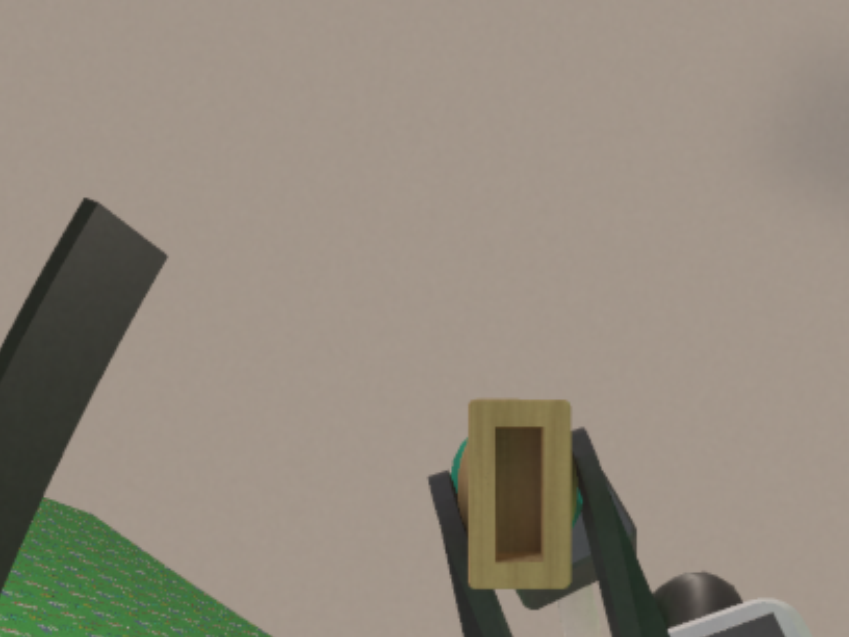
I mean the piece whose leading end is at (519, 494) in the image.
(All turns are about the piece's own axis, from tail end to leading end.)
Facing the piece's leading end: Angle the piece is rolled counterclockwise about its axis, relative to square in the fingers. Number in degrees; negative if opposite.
-18
